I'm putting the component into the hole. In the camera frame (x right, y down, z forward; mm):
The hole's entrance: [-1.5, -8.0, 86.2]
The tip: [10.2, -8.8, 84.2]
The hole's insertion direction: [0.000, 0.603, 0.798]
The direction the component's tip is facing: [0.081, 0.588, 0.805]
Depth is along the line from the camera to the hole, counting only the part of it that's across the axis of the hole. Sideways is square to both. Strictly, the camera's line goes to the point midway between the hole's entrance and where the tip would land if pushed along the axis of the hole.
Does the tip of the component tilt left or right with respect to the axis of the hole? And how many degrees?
5 degrees right
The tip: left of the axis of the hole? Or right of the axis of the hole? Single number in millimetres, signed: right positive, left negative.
11.7
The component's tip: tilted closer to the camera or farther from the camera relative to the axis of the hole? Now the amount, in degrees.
1 degree farther
